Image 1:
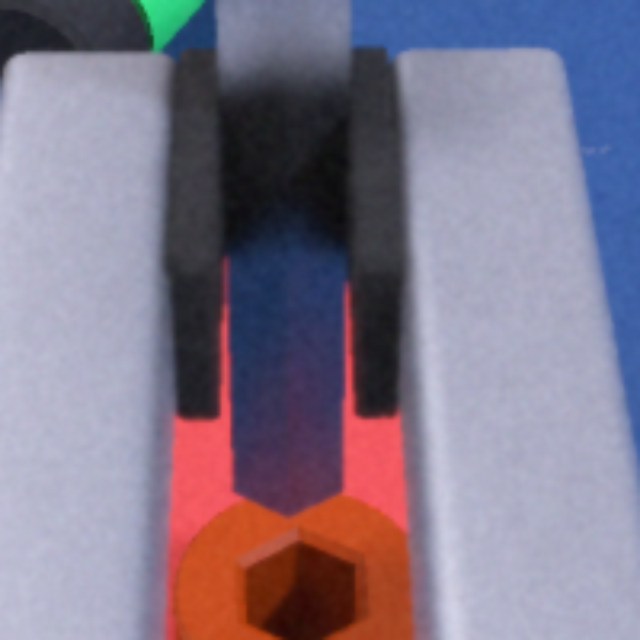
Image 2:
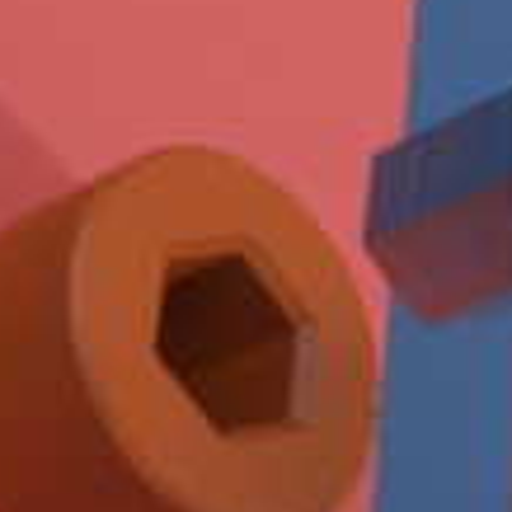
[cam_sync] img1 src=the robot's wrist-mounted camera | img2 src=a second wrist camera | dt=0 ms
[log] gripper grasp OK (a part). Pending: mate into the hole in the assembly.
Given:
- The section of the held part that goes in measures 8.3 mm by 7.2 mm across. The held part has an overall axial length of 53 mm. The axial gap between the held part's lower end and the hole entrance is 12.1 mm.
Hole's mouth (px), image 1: [301, 587]
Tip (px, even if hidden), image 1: [287, 471]
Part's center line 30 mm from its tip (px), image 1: [284, 124]
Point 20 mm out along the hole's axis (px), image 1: [300, 389]
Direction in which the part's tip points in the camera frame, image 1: [0.01, 0.81, 0.58]
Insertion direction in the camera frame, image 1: [0.01, 0.81, 0.58]
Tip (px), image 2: [421, 241]
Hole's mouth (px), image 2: [238, 336]
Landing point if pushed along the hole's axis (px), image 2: [223, 327]
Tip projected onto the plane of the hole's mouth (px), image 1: [288, 587]
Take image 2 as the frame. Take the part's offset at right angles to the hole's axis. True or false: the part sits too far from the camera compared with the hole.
False
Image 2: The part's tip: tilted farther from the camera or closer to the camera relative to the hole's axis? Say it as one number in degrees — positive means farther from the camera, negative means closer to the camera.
0.0
